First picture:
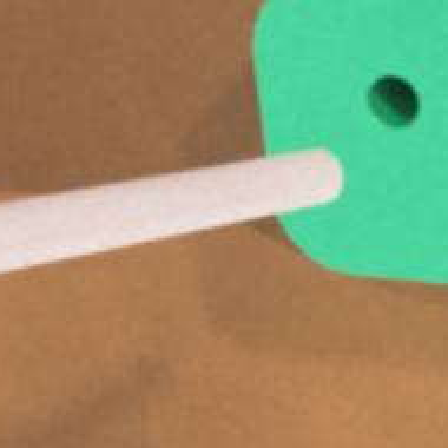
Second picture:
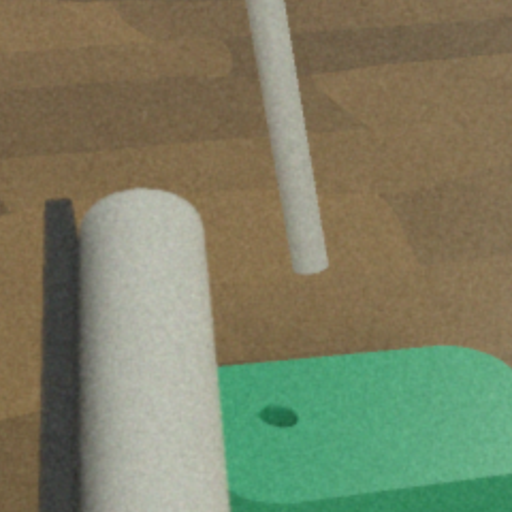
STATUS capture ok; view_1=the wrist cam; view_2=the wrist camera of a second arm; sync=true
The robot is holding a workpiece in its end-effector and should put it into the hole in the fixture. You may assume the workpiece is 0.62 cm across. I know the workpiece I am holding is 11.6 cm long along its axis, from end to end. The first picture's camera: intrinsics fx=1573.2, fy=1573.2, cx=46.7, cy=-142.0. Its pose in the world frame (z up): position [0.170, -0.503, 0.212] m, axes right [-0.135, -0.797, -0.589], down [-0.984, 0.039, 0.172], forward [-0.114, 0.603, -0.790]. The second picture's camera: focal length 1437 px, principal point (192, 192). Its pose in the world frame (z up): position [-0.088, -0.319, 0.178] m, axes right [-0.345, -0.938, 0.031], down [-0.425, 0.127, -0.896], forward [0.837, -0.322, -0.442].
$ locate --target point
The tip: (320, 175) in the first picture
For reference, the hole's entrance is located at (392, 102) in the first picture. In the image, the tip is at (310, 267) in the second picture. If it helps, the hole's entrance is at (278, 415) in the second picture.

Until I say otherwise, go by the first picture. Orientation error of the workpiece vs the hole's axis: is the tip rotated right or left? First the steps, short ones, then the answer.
Tip at (320, 175)
30 mm back along its center line: (145, 209)
If it were straight, that would be at (209, 277)
The difference has a component of 74.1 px left
At about 9.18 px/mm, that's 74.1 / 9.18 = 8.1 mm
Its tail end leans asin(8.1 / 30) = 16° that way, so its tip points right
Answer: Right
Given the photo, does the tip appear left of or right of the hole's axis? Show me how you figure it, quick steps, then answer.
Tip at (320, 175), hole at (392, 102)
Gap along the axis ≈ 30.0 mm
Pushed straight in, it lands at (404, 98)
Its miss has a component of 11.9 px right
Scale that way ≈ 7.47 px/mm
Offset = 11.9 / 7.47 = 1.6 mm
Answer: Right
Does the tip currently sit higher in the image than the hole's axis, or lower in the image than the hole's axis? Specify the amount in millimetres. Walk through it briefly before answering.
Tip at (320, 175), hole at (392, 102)
Gap along the axis ≈ 30.0 mm
Pushed straight in, it lands at (404, 98)
Its miss has a component of 5.6 px up in the image
Scale that way ≈ 7.21 px/mm
Offset = 5.6 / 7.21 = 0.8 mm
Answer: Higher, 0.8 mm
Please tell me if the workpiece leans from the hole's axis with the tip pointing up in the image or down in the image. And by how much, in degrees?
Down, 9°
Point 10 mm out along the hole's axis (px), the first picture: (366, 125)
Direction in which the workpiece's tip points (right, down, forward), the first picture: [0.72, 0.02, 0.69]
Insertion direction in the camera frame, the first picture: [0.51, -0.17, 0.84]
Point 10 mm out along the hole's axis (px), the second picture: (286, 368)
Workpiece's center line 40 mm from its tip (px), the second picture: (272, 44)
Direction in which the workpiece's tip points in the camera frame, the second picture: [0.18, 0.93, 0.31]
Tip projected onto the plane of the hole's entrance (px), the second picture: (285, 412)
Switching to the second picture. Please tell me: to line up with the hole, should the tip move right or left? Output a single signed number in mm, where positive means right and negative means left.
-1.2
